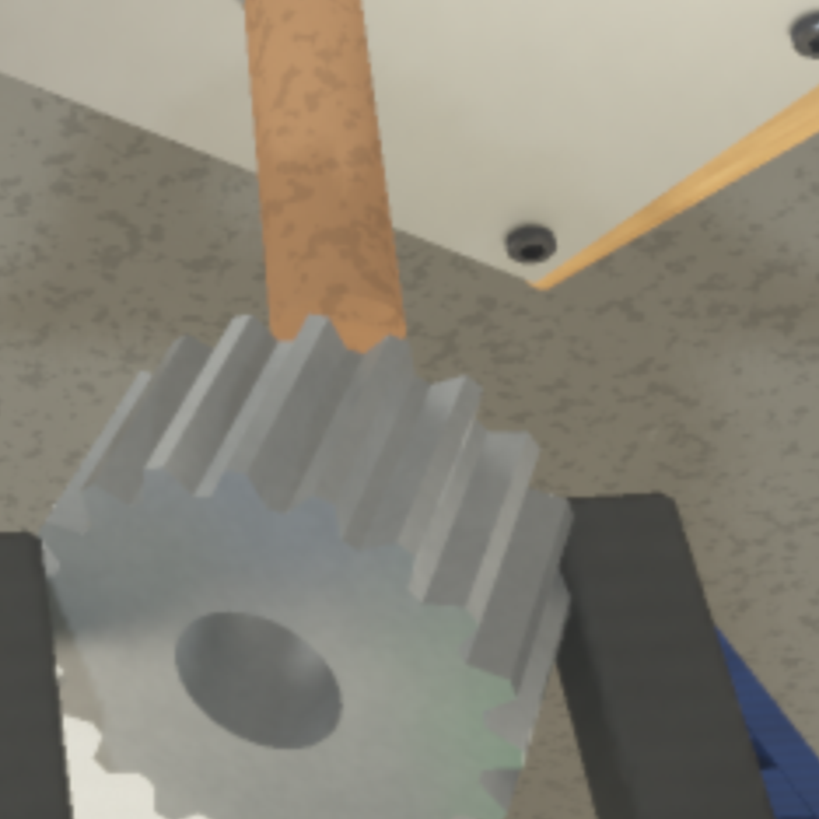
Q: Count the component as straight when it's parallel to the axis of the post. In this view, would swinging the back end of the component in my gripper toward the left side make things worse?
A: Yes
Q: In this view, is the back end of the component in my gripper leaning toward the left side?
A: Yes
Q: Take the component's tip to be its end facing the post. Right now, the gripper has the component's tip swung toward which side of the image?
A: Right
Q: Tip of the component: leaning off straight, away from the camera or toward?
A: Away
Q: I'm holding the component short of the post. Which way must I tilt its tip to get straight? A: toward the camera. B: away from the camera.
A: A
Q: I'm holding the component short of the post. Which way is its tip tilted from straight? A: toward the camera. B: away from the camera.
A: B
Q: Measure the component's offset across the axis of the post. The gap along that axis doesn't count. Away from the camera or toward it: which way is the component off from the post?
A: toward
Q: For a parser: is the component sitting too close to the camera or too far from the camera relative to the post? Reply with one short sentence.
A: It is too close to the camera.
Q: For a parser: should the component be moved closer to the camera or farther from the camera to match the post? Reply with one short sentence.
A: It should be moved farther from the camera.
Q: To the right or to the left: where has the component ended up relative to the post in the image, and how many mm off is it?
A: To the left, 1 mm
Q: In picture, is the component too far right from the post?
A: No
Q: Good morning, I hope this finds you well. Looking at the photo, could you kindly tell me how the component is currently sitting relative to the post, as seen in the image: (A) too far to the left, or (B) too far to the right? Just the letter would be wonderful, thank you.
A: A
